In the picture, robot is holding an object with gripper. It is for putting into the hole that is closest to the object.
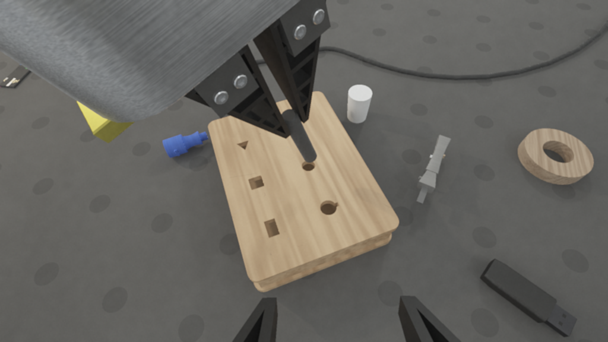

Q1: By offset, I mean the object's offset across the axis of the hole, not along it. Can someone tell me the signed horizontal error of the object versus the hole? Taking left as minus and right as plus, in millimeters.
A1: +1.5 mm
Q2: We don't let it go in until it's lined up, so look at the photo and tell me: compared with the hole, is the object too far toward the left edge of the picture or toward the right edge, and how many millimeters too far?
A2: Toward the right edge, 1.5 mm
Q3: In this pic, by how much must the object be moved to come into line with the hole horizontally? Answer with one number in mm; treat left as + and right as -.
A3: +1.5 mm
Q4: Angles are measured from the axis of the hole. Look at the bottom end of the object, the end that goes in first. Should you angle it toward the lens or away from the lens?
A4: toward
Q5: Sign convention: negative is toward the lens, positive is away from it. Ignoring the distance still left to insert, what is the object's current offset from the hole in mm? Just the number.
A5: -5.1
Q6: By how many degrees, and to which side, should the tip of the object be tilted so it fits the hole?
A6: 12.5° to the left
